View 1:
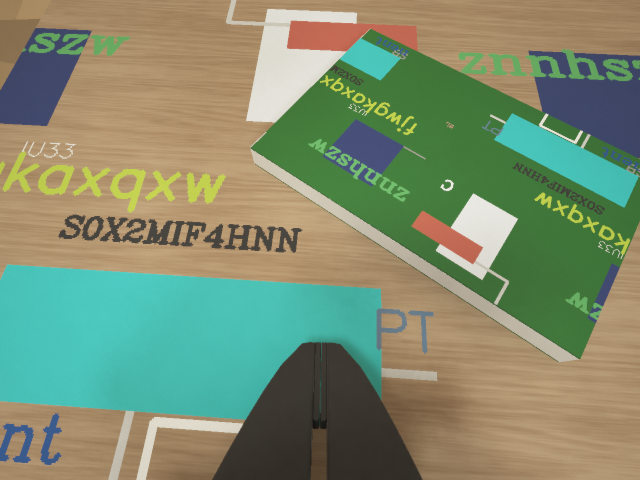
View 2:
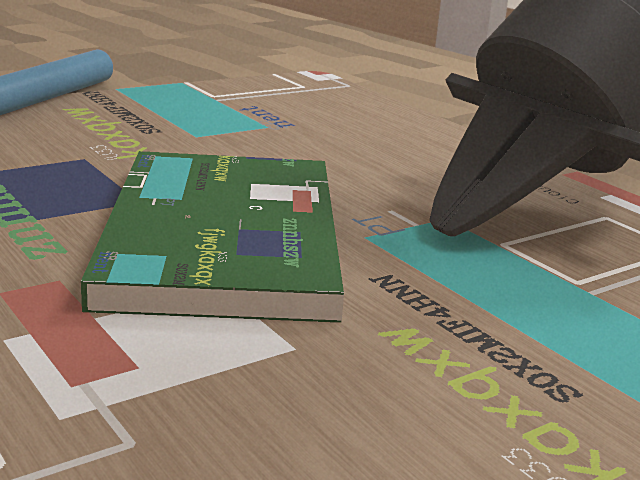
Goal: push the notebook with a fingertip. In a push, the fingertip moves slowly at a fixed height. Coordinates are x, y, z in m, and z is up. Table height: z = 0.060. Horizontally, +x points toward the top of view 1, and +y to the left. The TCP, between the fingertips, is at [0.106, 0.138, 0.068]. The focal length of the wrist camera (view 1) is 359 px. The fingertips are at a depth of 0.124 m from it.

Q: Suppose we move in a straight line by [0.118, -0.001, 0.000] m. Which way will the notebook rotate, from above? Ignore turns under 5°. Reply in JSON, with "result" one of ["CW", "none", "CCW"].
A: {"result": "CW"}
